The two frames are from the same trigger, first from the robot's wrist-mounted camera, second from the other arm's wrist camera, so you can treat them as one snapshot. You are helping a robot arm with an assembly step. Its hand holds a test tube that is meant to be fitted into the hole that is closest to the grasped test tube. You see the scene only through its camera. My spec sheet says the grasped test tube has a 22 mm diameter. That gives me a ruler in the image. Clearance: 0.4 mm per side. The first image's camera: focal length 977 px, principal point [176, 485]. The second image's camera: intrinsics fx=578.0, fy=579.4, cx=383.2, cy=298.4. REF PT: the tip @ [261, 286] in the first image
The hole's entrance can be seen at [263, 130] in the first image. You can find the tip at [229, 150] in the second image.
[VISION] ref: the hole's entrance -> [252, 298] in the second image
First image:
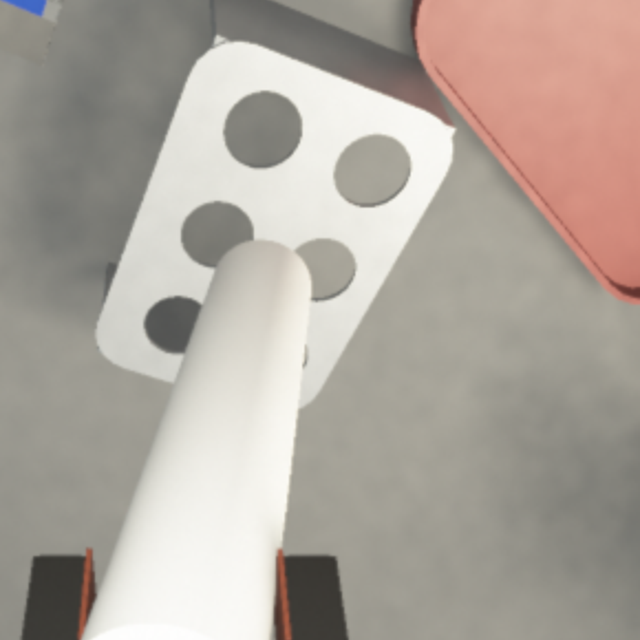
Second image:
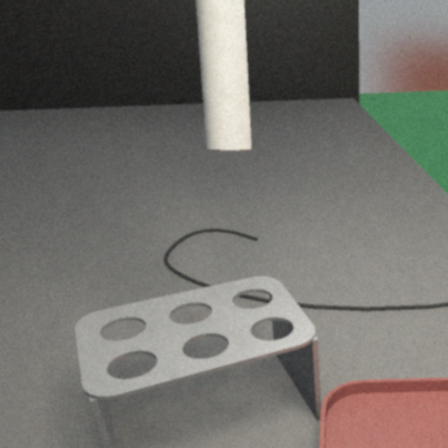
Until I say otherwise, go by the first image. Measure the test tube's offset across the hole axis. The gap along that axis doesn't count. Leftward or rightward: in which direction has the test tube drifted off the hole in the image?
Leftward

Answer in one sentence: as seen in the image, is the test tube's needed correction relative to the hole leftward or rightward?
Its needed correction is rightward.
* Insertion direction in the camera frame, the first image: [0.01, -0.67, 0.74]
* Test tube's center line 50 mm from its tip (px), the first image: [237, 387]
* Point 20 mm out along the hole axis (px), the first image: [267, 160]
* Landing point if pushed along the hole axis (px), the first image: [244, 131]

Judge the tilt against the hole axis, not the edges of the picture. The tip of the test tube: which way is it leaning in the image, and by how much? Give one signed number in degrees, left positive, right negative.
-6.9°
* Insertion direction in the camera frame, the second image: [-0.02, 0.86, 0.51]

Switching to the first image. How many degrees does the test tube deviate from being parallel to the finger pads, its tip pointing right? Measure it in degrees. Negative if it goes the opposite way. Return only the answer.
8.7
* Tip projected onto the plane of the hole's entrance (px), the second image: [246, 295]

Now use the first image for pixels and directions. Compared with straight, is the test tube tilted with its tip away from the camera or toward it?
It's tilted with its tip away from the camera.
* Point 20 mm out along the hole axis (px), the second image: [249, 267]
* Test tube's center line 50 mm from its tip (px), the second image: [222, 43]
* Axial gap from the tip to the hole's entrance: 85.0 mm
